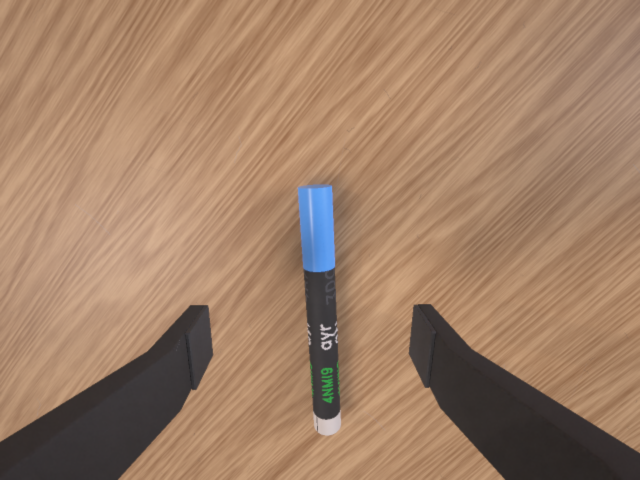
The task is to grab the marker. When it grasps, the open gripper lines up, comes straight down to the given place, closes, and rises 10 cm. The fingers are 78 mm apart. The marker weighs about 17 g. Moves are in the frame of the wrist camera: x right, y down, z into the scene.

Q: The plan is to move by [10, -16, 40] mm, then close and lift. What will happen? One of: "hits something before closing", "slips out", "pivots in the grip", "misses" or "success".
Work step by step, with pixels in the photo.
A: Open fingertips: [258, 277] and [408, 277]
Their height above the table: 6 mm
Way in: clear.
The fingers overlap it by 10 mm from their tips.
Width at the pads: 16 mm
Once gripped, the pads press on it head-on.
Weight: about 17 g
Center of mass: [321, 318], 24 mm horizontally from the middle of where it's gripped
The pads can hold that.
Answer: success

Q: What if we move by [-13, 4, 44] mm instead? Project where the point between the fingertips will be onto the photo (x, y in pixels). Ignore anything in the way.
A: [290, 313]

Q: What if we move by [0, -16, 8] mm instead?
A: [312, 286]

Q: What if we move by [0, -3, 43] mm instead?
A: [313, 301]

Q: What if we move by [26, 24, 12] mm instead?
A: [372, 378]

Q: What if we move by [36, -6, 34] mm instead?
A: [385, 297]

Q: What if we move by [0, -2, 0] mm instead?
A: [311, 323]

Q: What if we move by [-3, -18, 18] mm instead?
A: [306, 277]
